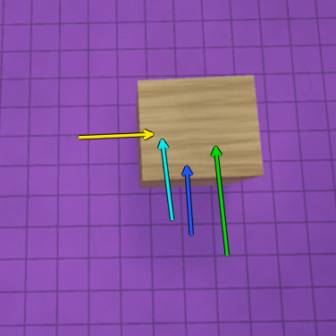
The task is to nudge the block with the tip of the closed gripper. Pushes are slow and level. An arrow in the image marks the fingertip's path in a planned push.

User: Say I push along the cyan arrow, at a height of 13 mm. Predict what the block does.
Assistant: It slides, and turns clockwise by about 35° (seen from above).
